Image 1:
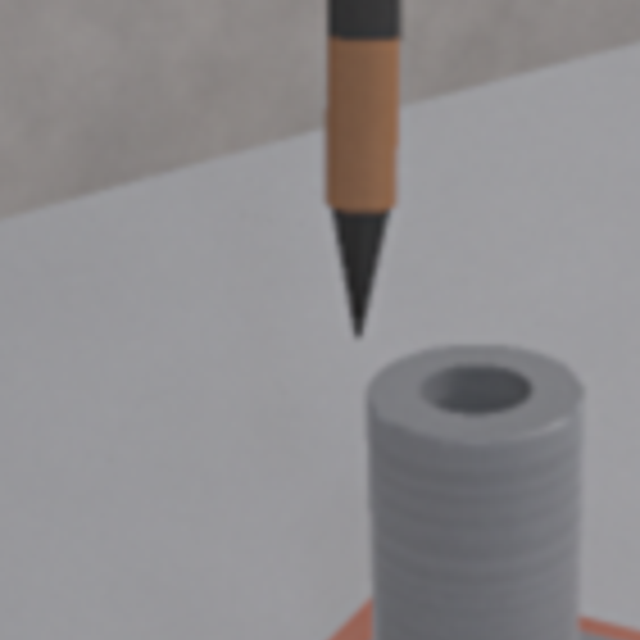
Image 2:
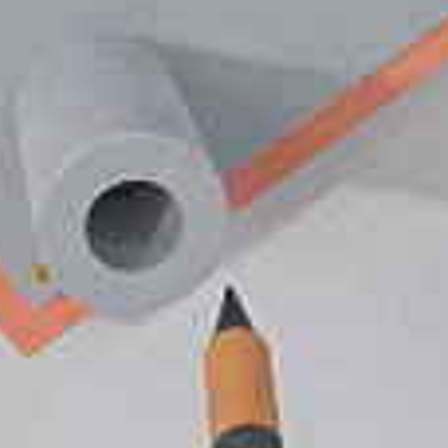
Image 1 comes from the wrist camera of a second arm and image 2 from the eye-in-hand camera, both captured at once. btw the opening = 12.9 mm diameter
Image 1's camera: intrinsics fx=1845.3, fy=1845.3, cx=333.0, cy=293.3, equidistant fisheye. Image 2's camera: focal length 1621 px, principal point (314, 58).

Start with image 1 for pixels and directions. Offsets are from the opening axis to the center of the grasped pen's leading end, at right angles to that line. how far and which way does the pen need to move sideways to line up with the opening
13.1 mm right

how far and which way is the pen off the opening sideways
13.1 mm left

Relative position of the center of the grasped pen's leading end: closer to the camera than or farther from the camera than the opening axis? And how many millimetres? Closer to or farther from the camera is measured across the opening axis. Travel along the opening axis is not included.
0.7 mm farther

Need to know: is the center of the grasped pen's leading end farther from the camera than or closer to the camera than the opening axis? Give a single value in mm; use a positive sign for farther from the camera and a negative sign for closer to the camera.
0.7

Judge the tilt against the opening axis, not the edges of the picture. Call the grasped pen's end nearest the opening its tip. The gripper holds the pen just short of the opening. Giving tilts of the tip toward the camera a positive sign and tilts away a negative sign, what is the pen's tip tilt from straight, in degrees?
+9.3°

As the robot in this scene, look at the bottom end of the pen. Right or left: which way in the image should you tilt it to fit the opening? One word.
right

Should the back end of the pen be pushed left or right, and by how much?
Left, 2.6°
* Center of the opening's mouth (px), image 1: (475, 389)
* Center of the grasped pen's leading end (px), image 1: (358, 337)
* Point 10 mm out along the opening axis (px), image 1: (475, 308)
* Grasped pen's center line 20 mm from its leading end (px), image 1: (361, 161)
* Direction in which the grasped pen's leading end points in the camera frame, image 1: [-0.01, 0.97, 0.24]
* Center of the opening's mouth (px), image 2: (134, 226)
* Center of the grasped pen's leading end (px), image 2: (229, 288)
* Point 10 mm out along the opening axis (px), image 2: (144, 257)
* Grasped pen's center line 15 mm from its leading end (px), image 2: (236, 355)
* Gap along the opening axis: 6.4 mm
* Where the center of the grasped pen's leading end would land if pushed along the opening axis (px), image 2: (220, 267)
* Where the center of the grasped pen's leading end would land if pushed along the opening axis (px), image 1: (360, 388)
